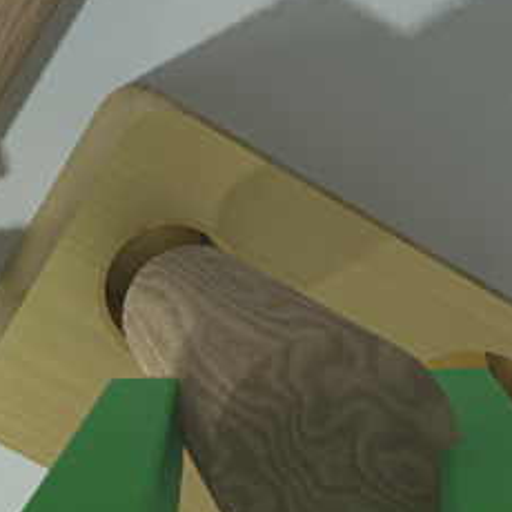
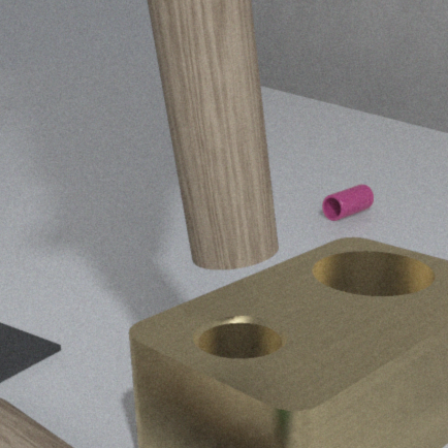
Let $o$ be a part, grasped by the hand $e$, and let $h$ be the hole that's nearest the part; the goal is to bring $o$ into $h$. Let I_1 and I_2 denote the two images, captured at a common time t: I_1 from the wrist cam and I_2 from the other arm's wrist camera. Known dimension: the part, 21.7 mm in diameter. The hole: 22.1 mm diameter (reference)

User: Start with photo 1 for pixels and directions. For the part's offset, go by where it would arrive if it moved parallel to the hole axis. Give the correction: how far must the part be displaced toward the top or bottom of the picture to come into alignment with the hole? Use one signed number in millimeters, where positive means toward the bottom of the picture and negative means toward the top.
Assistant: +1 mm
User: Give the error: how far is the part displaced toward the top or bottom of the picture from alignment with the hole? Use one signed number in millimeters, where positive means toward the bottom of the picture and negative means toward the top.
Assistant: -1 mm
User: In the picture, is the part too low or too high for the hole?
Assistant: It's too high in the picture.
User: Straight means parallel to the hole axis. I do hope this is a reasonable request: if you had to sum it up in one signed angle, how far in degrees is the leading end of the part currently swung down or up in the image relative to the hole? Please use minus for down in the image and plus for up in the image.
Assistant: -7.5°
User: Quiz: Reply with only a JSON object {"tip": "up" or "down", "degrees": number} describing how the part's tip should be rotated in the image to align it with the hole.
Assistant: {"tip": "up", "degrees": 7.5}
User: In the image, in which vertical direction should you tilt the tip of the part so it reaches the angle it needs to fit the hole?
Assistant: Up
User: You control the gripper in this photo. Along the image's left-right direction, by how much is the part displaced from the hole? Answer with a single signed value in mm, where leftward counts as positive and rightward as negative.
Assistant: -1 mm
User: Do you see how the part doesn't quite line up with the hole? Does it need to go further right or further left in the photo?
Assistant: It needs to go further left.
